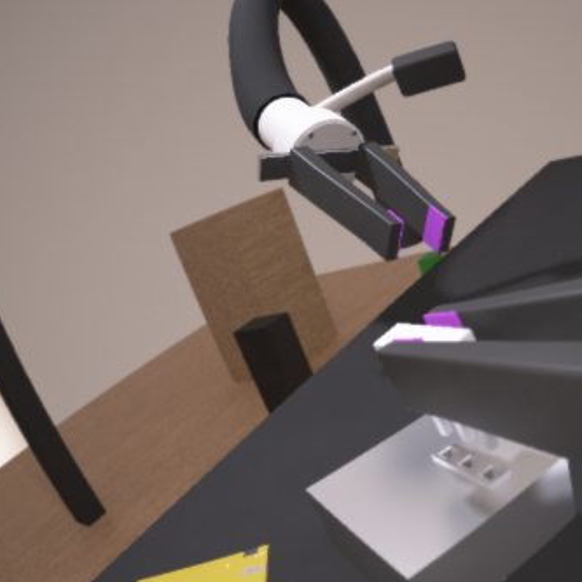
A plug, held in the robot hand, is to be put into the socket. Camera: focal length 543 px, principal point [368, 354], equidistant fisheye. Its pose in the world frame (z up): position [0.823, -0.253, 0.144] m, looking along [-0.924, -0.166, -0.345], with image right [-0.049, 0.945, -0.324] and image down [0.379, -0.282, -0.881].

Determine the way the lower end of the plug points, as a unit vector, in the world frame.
[-0.08, 0.13, -0.99]
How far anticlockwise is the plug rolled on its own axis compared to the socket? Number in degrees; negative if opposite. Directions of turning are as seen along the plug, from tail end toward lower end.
5
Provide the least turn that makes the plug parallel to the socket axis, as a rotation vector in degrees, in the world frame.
[-8, -5, 0]
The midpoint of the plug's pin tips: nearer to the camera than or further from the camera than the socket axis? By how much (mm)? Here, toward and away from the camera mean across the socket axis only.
Further, 5.6 mm
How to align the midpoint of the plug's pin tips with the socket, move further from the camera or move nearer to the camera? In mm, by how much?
Nearer, 5.6 mm
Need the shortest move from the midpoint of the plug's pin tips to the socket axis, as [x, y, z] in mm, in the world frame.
[5.7, -2.0, 0.0]
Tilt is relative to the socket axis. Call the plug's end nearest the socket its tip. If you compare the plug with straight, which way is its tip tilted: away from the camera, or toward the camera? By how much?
Away from the camera, 4 degrees
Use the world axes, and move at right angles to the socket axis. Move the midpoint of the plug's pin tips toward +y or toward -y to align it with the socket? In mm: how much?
-y, 2.0 mm
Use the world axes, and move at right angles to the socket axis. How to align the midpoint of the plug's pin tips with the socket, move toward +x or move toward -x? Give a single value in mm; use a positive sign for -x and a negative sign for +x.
-5.7
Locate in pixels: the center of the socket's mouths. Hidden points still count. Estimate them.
[469, 461]
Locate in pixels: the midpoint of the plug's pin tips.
[469, 439]
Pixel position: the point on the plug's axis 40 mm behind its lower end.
[425, 350]
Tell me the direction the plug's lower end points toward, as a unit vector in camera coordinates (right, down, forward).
[0.45, 0.80, 0.39]
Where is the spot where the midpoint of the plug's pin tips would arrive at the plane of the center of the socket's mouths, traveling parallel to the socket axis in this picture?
[472, 451]
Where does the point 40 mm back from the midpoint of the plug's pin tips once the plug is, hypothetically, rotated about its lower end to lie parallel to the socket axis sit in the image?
[439, 341]
